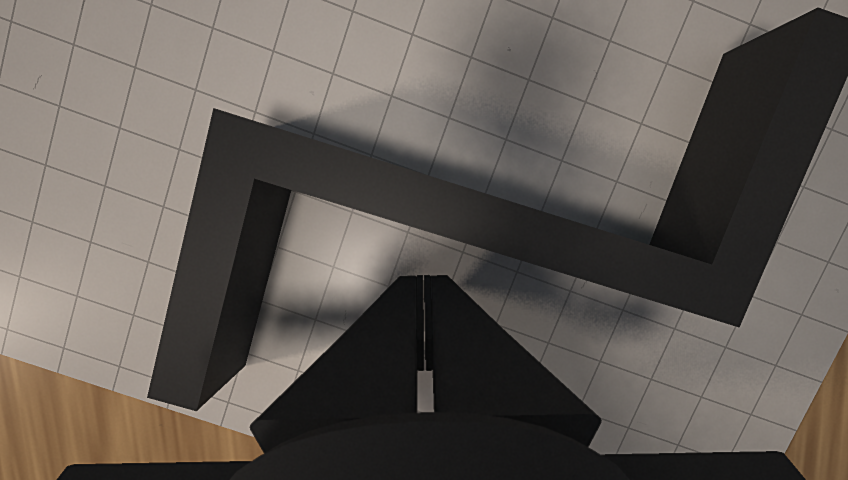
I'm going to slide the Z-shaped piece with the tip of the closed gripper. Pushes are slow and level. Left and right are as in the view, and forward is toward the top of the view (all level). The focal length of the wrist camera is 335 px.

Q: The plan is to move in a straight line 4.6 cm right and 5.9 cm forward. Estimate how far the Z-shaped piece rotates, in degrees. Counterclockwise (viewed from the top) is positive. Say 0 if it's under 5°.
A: 0

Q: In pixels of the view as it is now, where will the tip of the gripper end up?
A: [575, 98]
